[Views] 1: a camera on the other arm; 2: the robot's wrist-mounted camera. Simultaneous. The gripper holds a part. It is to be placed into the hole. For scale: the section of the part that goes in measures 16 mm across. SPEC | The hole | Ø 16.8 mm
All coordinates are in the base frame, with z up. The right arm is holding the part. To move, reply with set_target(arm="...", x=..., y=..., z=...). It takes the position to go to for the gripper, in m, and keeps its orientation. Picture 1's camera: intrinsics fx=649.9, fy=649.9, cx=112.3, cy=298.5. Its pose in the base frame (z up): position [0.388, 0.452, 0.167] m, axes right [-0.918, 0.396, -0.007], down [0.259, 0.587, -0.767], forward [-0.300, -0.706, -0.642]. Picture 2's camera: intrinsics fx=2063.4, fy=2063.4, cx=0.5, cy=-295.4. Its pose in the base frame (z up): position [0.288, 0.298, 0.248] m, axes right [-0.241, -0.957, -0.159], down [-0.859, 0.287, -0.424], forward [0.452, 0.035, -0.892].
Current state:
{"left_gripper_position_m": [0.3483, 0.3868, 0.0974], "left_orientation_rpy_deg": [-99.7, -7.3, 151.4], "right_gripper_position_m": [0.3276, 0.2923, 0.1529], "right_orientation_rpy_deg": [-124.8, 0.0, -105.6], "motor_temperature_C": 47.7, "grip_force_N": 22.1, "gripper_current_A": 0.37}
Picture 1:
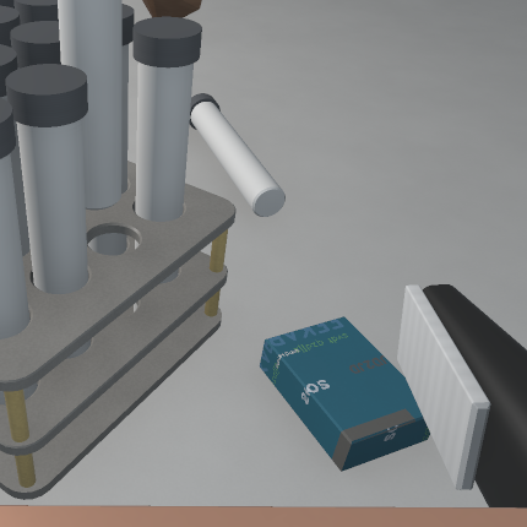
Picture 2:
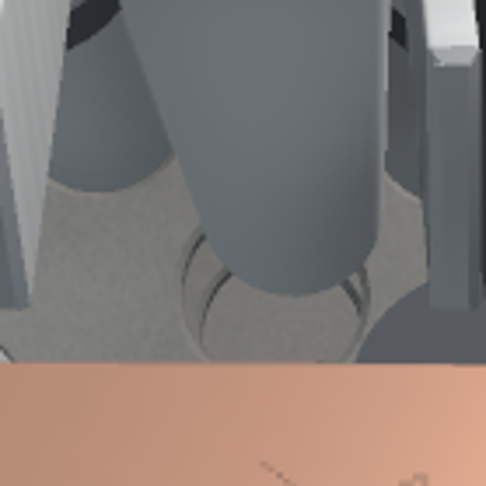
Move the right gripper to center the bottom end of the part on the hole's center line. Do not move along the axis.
set_target(arm="right", x=0.3233, y=0.2961, z=0.1529)
